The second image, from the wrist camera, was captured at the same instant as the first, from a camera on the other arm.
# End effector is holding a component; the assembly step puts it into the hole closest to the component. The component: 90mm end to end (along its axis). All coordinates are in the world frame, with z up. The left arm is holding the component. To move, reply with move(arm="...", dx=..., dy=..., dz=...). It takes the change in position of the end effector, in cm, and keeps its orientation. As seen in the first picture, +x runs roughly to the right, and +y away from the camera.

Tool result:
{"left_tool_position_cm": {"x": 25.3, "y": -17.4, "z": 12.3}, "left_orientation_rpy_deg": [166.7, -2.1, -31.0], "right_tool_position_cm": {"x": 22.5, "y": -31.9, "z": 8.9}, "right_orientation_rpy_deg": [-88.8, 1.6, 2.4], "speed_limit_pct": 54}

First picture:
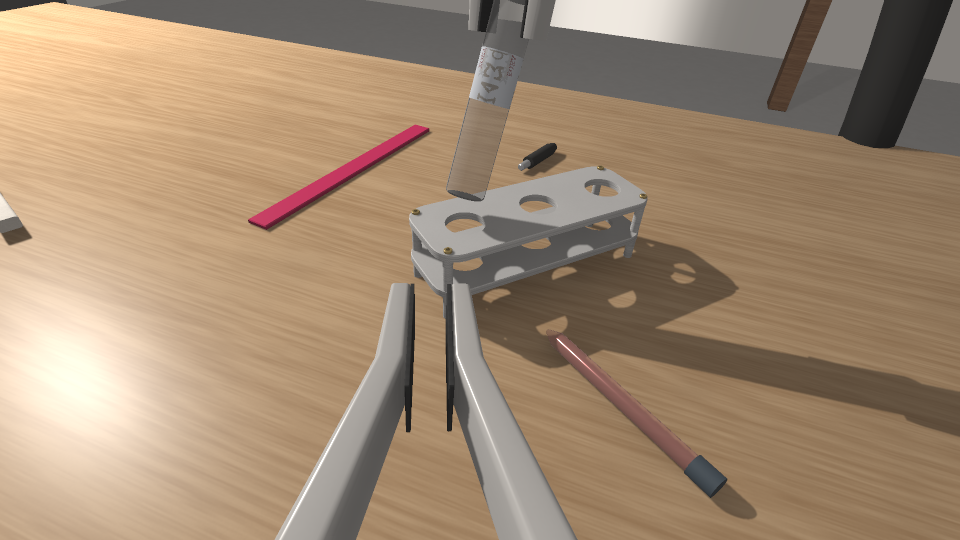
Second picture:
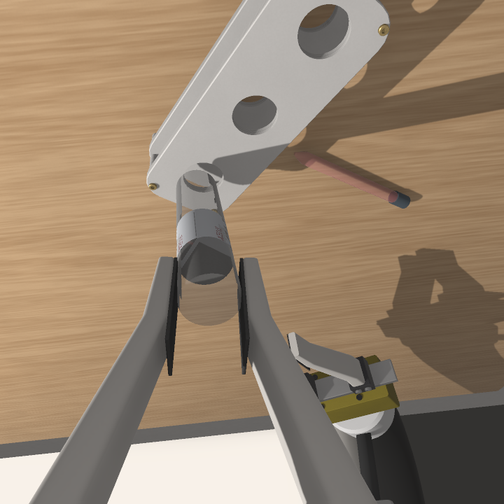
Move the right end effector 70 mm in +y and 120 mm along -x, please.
move(arm="right", dx=-12.0, dy=7.0, dz=0.0)
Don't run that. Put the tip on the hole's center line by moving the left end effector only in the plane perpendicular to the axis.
move(arm="left", dx=0.1, dy=-0.6, dz=0.0)
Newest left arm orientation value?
[166.7, -2.1, -31.0]
